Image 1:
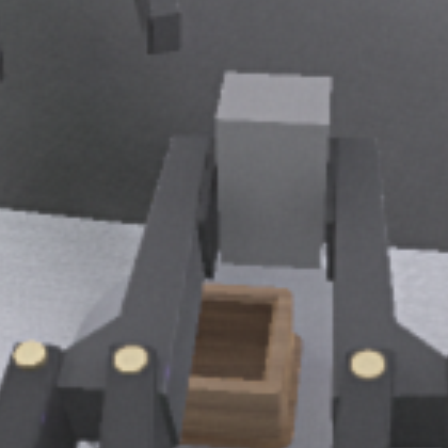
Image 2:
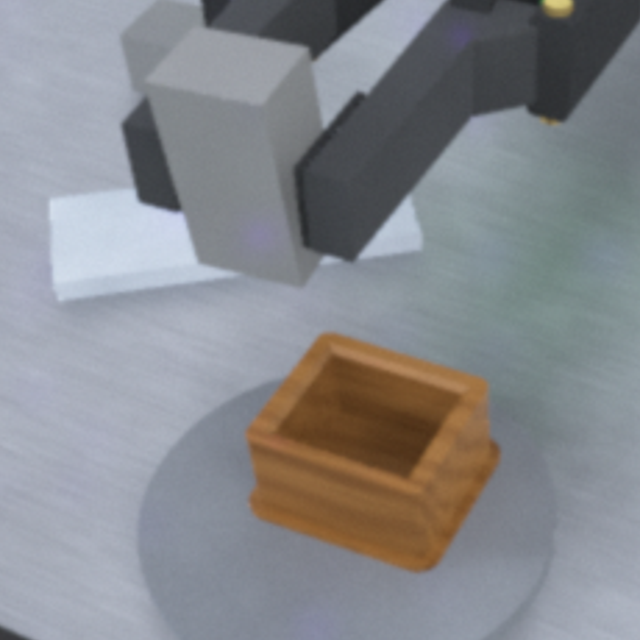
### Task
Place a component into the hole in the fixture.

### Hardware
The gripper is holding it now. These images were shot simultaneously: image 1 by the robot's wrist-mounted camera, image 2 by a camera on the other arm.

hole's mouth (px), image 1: (208, 333)
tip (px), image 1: (273, 240)
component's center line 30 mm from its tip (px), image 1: (274, 111)
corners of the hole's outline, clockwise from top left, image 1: (158, 292), (273, 300), (263, 378), (139, 368)
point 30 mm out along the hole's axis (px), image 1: (195, 233)
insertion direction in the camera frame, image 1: [-0.02, 0.82, 0.57]
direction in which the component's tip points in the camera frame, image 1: [-0.06, 0.84, 0.54]
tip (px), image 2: (270, 247)
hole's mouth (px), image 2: (368, 408)
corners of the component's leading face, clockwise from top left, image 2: (240, 208), (342, 231), (302, 288), (197, 264)
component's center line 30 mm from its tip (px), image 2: (231, 82)
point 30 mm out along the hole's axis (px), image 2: (352, 274)
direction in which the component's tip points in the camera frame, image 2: [0.04, 0.59, 0.81]
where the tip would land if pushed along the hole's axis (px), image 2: (294, 382)
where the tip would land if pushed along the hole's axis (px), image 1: (278, 340)
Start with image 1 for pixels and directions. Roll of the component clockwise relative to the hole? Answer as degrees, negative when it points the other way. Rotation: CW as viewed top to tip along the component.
-2.3
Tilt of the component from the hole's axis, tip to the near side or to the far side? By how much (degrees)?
near side, 1.5 deg
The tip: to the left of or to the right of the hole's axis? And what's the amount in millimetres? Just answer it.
right, 15 mm
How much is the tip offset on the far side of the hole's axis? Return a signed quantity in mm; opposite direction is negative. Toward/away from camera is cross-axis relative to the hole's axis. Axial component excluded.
-4
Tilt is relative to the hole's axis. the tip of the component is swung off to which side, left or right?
left
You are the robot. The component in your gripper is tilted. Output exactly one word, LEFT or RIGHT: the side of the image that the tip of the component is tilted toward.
LEFT
